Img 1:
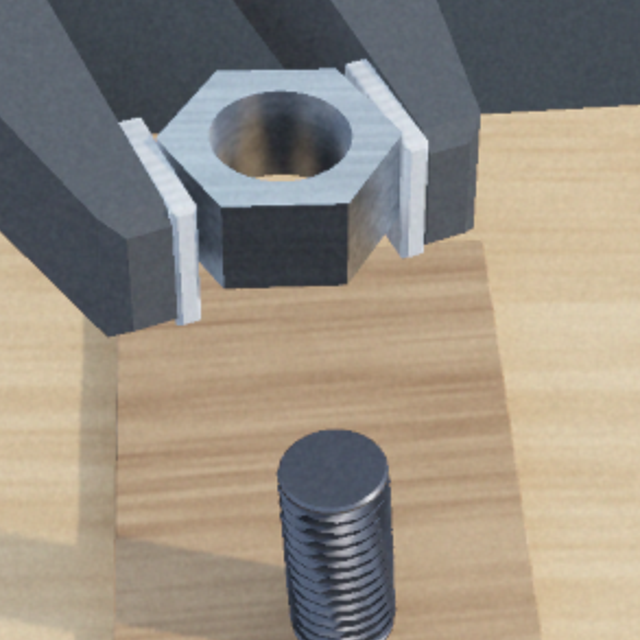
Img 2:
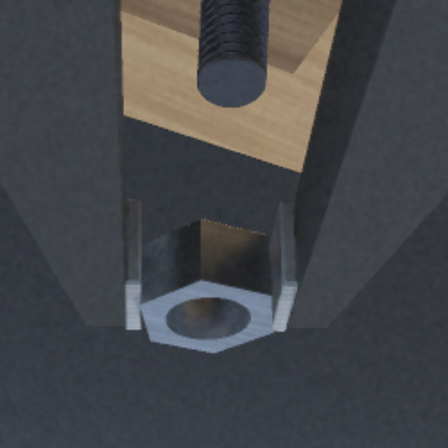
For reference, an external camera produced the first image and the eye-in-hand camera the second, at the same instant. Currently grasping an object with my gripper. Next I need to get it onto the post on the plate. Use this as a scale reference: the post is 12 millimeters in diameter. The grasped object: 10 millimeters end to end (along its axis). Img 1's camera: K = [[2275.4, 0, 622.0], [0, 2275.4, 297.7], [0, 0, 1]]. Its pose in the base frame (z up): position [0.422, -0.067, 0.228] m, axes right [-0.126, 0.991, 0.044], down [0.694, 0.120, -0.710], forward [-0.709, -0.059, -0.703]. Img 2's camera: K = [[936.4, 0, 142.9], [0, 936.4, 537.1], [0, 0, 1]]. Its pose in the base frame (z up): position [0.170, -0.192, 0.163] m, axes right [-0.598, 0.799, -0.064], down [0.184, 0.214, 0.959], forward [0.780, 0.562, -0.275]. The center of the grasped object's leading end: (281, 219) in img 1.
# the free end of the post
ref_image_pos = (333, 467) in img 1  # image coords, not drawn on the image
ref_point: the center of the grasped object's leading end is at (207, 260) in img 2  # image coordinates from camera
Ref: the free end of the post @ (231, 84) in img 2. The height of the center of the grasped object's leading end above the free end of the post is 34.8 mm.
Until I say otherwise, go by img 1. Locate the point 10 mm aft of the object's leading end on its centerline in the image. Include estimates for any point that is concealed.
(280, 136)

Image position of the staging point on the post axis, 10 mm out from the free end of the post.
(328, 403)

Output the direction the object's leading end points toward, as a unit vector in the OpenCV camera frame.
[-0.09, 0.73, 0.68]

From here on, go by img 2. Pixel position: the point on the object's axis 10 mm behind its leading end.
(208, 318)

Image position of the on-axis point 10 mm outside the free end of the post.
(229, 135)

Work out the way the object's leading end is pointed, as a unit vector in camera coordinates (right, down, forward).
[0.01, -0.96, 0.27]

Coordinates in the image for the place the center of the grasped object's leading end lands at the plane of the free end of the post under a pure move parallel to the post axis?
(216, 74)

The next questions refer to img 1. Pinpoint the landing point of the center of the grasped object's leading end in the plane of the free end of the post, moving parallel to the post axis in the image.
(302, 463)

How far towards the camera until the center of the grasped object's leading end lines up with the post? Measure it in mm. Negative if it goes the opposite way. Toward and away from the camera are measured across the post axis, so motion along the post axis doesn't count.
1.0

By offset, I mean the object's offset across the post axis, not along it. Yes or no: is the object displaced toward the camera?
No

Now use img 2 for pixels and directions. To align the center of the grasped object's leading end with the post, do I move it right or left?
right

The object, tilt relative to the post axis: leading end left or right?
left

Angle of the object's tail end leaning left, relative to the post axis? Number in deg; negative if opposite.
-3
